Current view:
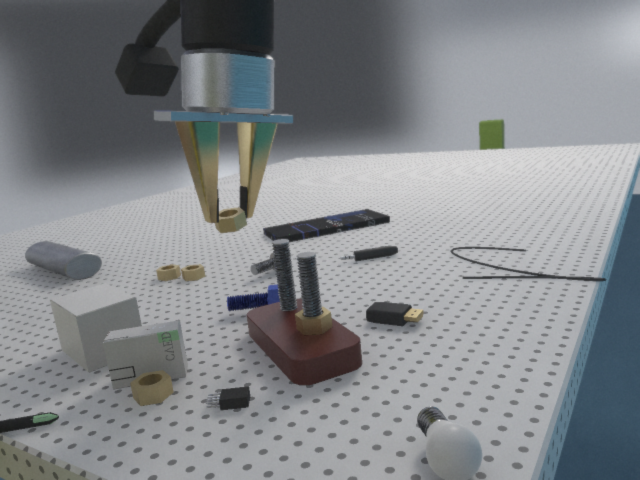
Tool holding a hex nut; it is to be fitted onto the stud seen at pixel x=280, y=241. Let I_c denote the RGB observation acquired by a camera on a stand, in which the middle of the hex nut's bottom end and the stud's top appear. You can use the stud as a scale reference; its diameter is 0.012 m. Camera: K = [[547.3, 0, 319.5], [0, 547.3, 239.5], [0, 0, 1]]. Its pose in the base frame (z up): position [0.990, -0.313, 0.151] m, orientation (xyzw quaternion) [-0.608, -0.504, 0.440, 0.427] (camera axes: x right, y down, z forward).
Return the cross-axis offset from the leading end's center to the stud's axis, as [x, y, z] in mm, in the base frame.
[17.7, 31.6, 0.0]

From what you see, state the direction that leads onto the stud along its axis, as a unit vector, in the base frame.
[0.00, 0.00, -1.00]

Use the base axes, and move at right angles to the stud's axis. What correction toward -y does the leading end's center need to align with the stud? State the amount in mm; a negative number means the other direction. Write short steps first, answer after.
Move to the right ≈ 30.9 mm, along [-0.04, 1.00, 0.00]
Move away from the viewer ≈ -19.0 mm, along [-1.00, -0.04, 0.00]
y: 30.9 × 1.0 + -19.0 × -0.04 = 31.7 mm
So: -31.7

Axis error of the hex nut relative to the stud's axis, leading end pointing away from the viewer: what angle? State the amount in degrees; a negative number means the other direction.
9

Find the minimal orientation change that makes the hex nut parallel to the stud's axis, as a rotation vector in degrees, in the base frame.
[-4, -9, 0]

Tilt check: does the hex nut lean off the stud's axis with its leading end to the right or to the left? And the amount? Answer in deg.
right, 4°
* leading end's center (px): [231, 227]
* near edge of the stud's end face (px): [281, 243]
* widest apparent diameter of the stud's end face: 17 px
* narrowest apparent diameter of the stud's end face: 4 px
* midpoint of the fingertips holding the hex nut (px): [229, 220]
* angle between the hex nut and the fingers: 16°
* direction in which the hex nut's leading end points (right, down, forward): [0.15, 0.90, 0.40]
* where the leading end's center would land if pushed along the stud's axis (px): [233, 240]
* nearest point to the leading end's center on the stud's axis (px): [278, 226]
